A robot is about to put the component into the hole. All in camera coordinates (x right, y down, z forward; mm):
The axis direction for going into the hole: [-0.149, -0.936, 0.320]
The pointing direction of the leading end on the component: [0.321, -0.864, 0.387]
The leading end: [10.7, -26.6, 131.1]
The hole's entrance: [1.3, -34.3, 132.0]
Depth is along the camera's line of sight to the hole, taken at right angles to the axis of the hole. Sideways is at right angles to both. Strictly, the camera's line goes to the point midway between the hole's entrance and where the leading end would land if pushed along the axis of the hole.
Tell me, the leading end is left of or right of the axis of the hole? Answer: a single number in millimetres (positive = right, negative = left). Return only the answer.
7.8

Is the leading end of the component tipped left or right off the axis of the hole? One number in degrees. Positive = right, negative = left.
26.2

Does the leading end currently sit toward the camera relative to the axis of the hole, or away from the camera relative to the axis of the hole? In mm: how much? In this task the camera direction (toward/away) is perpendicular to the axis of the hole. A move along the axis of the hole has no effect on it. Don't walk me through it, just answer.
Away, 2.8 mm

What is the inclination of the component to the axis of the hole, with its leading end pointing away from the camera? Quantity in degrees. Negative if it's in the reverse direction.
9.7
